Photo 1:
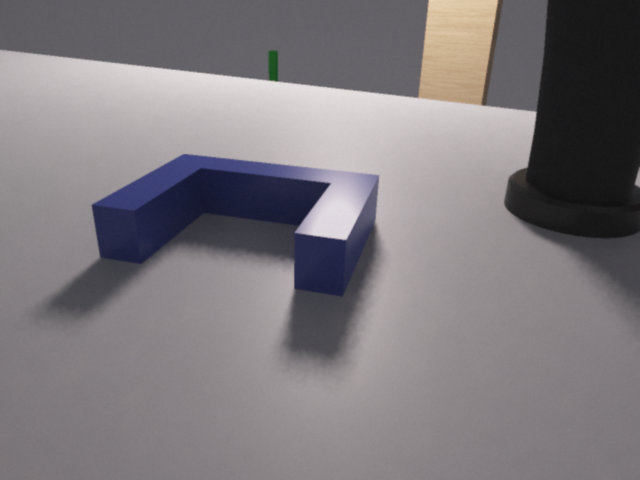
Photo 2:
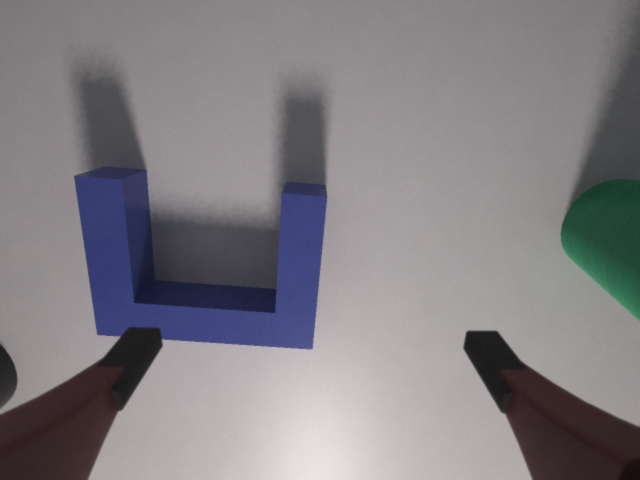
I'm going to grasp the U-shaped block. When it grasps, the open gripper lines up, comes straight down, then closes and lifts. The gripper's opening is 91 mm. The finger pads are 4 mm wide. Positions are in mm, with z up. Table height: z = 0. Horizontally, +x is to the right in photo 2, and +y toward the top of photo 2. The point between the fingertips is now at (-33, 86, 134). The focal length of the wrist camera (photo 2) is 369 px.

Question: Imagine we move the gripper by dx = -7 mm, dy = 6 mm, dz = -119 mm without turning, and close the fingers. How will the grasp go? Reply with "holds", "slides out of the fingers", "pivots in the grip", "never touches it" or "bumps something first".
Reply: holds
